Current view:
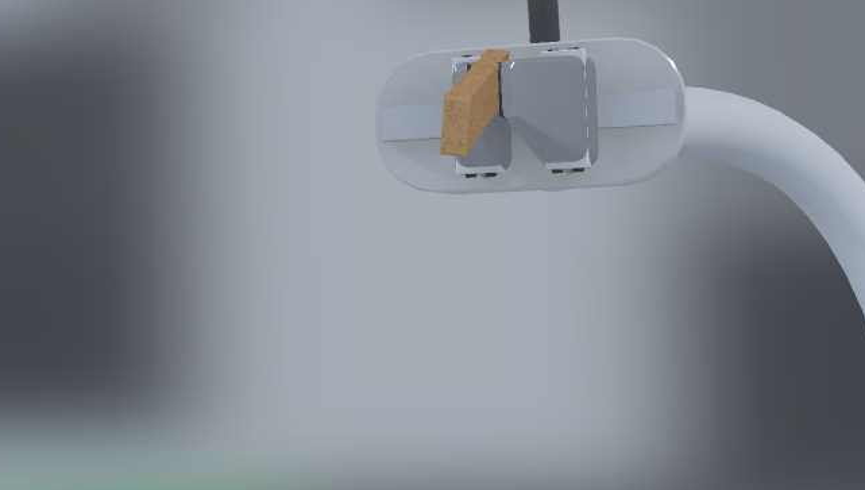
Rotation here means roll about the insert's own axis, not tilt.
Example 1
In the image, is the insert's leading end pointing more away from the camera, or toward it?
Toward
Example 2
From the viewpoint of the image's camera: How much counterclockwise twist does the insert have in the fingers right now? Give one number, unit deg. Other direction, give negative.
-9
